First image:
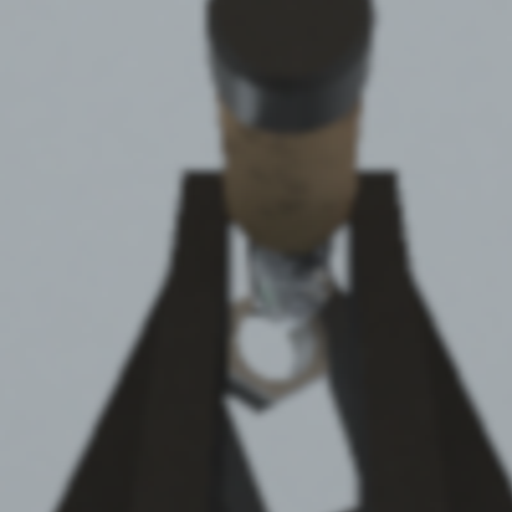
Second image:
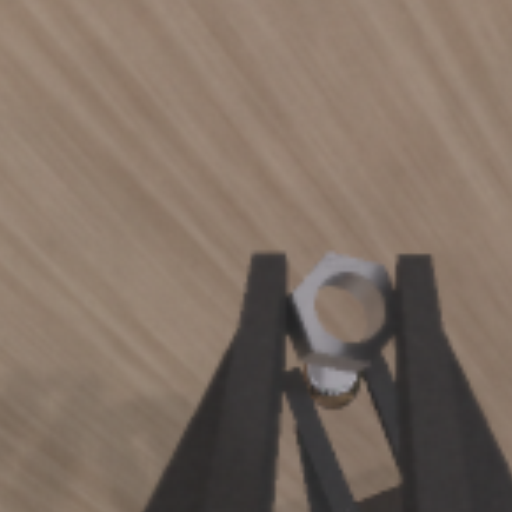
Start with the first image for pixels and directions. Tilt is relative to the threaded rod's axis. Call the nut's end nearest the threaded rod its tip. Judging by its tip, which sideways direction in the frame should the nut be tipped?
Left
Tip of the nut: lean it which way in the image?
Left
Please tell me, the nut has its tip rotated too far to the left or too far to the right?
Too far to the right.
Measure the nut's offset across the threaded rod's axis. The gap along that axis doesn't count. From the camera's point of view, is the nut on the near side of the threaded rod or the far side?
The far side.
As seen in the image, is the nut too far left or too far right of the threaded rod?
Too far left
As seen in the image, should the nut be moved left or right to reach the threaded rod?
Right
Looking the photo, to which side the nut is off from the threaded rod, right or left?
Left
